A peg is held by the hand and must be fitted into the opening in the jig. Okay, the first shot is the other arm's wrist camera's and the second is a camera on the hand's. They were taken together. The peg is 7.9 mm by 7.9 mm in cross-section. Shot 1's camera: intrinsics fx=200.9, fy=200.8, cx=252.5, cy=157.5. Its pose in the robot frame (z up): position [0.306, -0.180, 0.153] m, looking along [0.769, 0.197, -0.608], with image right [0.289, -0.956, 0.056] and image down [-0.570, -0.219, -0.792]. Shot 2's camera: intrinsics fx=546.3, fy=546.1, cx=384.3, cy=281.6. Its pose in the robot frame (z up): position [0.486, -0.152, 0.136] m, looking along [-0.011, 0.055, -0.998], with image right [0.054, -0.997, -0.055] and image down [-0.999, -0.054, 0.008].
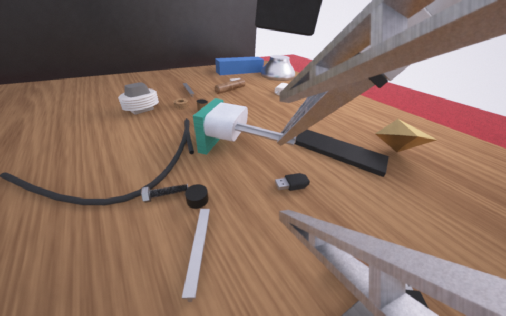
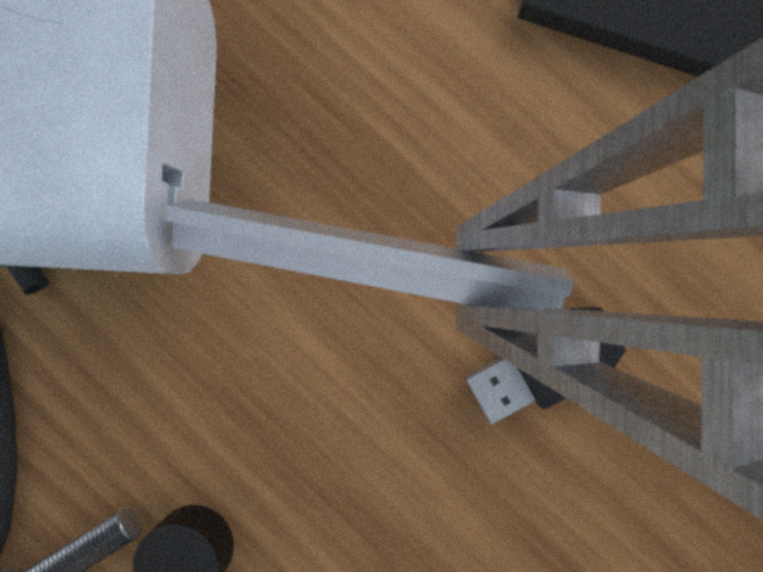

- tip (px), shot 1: (236, 127)
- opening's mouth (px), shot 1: (236, 125)
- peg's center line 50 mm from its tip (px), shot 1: (278, 138)
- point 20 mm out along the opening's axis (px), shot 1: (253, 129)
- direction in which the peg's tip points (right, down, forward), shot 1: [-0.91, -0.28, 0.31]
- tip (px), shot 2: (176, 224)
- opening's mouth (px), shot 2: (172, 191)
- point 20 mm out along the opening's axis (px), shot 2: (283, 196)
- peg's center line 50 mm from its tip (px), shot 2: (460, 277)
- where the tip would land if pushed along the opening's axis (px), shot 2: (166, 223)
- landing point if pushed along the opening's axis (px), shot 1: (234, 126)

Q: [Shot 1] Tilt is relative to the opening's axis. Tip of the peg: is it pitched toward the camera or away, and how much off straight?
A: Away, 7°

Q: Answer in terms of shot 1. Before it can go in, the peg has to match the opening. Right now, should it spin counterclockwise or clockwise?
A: clockwise

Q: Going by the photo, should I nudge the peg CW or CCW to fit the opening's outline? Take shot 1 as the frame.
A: Nudge it 17° CW.

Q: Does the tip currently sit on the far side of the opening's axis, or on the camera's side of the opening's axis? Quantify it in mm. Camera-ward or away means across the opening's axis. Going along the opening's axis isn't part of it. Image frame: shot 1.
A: camera's side, 6.1 mm

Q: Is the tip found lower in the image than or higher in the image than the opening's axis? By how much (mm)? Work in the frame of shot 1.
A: lower, 1.4 mm
